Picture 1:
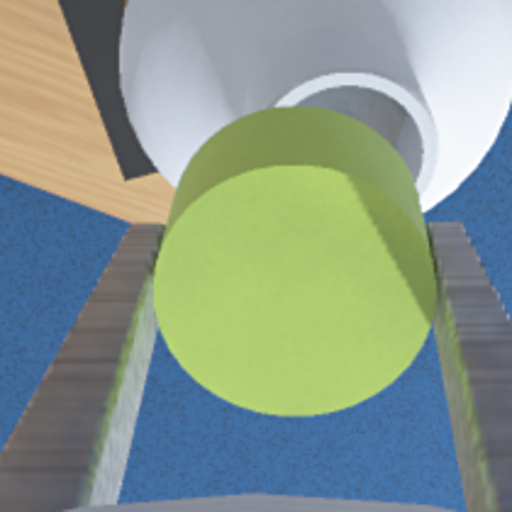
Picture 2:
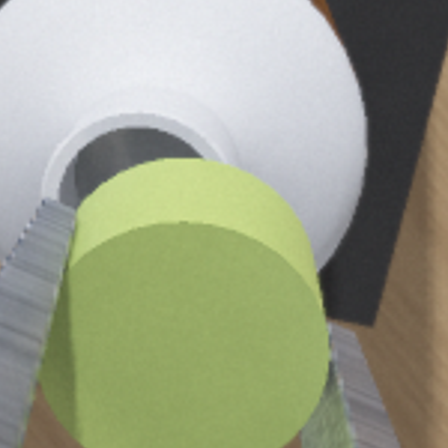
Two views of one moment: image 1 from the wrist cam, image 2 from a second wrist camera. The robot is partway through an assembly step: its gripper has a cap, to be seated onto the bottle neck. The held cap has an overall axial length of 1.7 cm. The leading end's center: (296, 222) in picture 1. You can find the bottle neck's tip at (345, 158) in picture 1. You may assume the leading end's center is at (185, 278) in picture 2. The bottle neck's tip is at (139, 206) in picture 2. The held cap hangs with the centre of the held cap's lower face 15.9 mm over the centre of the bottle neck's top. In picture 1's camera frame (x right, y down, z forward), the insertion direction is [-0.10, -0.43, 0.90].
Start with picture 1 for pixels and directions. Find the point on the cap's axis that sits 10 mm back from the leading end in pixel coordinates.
(295, 262)

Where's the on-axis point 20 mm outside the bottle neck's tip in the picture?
(366, 238)

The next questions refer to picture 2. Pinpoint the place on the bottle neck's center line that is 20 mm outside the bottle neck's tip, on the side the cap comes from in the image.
(121, 259)

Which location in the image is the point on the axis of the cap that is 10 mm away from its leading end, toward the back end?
(183, 321)

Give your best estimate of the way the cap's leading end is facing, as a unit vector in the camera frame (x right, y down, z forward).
[-0.01, -0.36, 0.93]

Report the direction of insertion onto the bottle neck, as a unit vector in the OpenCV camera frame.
[0.04, -0.26, 0.97]

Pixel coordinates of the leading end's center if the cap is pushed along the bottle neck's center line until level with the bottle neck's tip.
(193, 234)

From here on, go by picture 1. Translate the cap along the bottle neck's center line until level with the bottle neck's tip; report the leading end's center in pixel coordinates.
(287, 159)

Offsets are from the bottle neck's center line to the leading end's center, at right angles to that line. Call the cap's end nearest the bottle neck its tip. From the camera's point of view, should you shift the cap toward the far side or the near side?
The far side

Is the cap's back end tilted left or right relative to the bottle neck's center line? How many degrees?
4° left

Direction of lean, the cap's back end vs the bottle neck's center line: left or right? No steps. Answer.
left

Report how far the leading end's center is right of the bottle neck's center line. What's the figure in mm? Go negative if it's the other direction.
-7.2

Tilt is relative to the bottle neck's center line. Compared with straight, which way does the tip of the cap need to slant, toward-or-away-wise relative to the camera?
Toward the camera

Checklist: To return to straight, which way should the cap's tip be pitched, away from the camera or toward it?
The tip should be pitched 5° toward the camera.

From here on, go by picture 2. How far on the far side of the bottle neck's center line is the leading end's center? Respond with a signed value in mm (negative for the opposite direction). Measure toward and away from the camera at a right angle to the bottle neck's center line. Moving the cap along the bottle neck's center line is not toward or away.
1.7

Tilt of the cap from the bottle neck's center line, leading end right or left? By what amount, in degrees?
4° left
